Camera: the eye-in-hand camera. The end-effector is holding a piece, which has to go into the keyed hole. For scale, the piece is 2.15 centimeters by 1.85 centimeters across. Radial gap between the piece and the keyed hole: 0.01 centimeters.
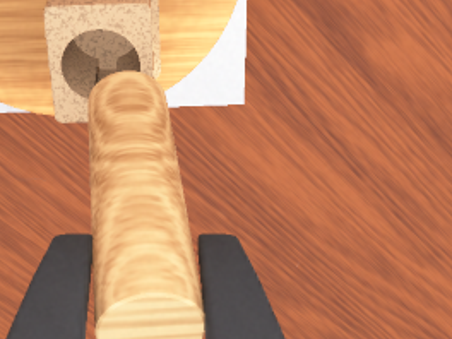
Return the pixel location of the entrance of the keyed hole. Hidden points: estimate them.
(100, 66)
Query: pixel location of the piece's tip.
(127, 103)
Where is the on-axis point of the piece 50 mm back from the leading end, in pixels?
(143, 260)
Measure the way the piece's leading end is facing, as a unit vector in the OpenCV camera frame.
[-0.08, -0.60, 0.80]
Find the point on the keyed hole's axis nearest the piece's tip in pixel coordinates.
(99, 77)
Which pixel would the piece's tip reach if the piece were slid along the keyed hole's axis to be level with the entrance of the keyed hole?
(127, 91)
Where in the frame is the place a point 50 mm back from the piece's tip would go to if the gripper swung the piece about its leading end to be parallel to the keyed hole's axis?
(121, 235)
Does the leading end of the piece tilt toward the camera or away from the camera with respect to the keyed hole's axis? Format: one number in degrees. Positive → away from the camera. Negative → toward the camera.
-7
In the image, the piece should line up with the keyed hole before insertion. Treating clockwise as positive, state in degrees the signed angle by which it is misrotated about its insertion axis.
+2°
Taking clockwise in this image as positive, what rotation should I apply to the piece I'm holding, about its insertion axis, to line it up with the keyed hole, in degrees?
-2°
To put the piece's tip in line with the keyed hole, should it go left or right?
Left
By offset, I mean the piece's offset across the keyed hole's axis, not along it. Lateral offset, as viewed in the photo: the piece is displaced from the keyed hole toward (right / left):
Right
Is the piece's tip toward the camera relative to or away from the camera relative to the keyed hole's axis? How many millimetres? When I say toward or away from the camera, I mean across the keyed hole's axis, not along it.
Away, 6.1 mm
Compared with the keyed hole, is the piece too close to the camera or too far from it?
Too far
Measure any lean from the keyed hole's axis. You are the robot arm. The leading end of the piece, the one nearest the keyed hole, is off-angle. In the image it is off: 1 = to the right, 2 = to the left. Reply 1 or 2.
2
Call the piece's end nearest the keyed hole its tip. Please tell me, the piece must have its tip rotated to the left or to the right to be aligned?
To the right.
